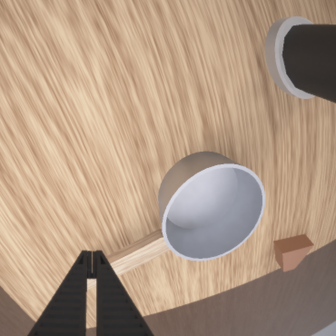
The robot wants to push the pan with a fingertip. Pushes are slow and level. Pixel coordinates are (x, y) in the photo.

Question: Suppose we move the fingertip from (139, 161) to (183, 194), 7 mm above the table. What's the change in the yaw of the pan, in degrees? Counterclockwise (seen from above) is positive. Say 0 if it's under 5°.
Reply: 0
